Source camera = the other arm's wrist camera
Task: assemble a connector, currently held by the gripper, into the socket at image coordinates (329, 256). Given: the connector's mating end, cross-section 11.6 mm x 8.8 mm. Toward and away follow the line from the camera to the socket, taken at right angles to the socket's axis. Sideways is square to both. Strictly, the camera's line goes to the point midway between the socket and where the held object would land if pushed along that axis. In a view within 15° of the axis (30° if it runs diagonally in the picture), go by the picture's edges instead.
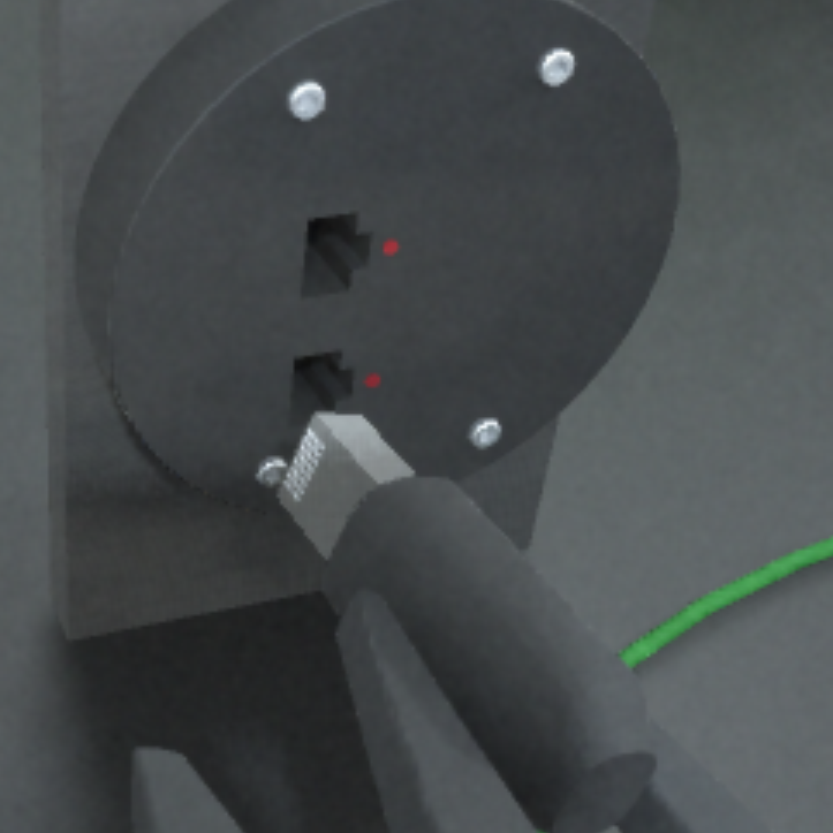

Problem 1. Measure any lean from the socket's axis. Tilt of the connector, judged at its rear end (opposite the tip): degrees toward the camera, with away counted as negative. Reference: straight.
-3.4°

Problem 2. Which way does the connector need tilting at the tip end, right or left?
Right

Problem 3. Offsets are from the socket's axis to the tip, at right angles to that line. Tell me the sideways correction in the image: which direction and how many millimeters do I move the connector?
Right, 15.4 mm

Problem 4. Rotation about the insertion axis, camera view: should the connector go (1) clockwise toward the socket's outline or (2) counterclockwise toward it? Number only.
2
